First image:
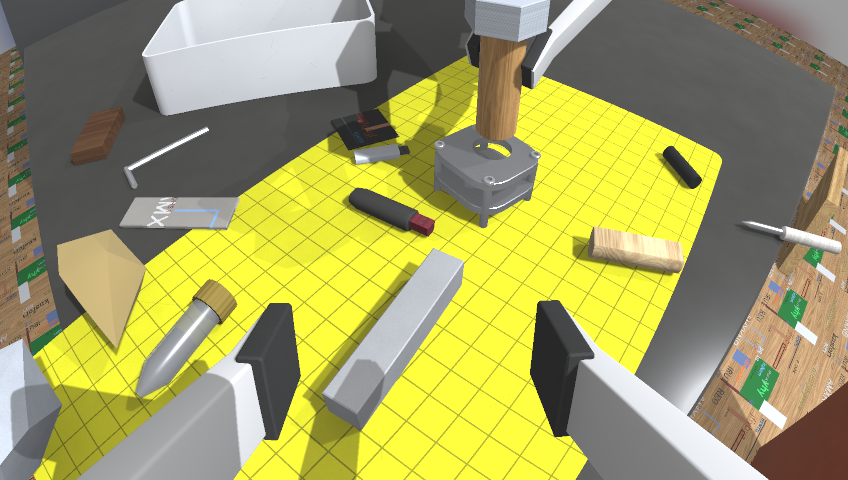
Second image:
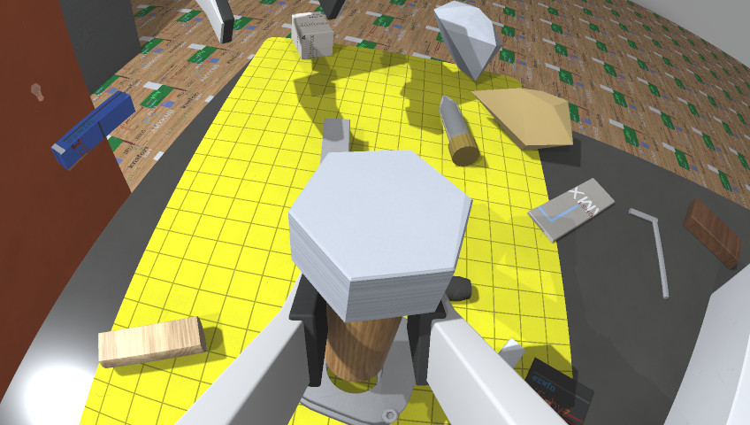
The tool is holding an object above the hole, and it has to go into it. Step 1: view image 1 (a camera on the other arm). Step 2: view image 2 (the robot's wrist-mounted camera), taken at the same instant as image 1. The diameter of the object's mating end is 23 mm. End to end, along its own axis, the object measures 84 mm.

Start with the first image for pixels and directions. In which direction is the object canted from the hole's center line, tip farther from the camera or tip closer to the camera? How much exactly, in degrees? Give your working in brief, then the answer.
Tip at (495, 130)
50 mm back along its center line: (502, 52)
If it were straight, that would be at (505, 50)
The difference has a component of 2.5 px closer to the camera
At about 0.78 px/mm, that's 2.5 / 0.78 = 3.2 mm
Its upper end leans asin(3.2 / 50) = 4° that way, so its tip points farther from the camera
Final answer: 4° farther
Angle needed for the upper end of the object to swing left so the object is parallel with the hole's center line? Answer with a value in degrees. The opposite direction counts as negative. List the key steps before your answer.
Tip at (495, 130)
50 mm back along its center line: (502, 52)
If it were straight, that would be at (505, 50)
The difference has a component of 2.4 px left
At about 1.99 px/mm, that's 2.4 / 1.99 = 1.2 mm
Its upper end leans asin(1.2 / 50) = 1° that way, so its tip points right
Final answer: -1
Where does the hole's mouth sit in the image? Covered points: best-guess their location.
(492, 147)
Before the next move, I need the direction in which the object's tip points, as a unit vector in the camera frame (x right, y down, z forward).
[0.02, 0.64, 0.77]
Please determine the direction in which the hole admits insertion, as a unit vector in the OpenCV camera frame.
[-0.01, 0.68, 0.73]
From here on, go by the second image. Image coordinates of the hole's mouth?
(354, 366)
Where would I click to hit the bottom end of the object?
(354, 355)
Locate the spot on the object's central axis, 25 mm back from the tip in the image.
(360, 327)
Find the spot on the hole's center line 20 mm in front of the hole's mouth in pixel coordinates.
(358, 350)
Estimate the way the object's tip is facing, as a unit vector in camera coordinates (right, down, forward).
[-0.12, 0.66, 0.74]
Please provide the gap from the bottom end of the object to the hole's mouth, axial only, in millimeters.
12.8
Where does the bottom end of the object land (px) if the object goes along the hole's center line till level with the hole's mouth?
(352, 364)
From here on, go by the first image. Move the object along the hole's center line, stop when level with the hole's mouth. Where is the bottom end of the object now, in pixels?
(493, 148)
